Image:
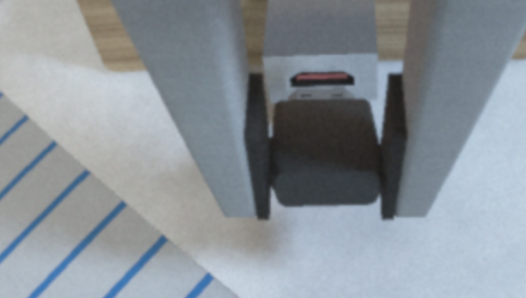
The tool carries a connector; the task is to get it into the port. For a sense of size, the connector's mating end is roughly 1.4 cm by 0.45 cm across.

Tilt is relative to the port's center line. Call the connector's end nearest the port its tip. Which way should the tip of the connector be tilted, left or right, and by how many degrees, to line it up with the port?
Right, 2 degrees
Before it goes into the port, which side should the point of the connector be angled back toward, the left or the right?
It should be angled back toward the right.
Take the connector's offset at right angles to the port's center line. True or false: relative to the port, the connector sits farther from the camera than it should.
False
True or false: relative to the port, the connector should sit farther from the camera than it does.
True
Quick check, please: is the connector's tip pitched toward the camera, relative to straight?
No
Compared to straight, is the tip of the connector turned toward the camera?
No
